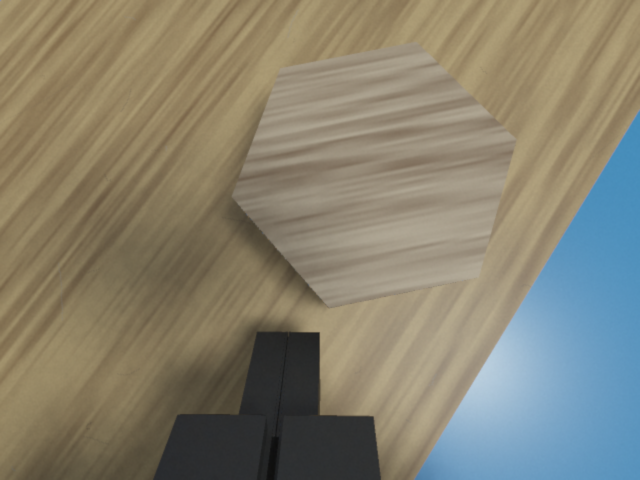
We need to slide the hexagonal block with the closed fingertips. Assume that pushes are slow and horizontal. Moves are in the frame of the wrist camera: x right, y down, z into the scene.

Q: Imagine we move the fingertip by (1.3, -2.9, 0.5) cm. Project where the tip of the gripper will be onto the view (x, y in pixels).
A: (335, 258)

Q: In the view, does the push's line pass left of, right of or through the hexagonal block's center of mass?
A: Through it

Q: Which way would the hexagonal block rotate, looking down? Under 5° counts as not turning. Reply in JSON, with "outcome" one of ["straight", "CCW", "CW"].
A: {"outcome": "straight"}

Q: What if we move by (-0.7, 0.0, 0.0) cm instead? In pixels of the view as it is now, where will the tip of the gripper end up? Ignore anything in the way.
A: (263, 364)
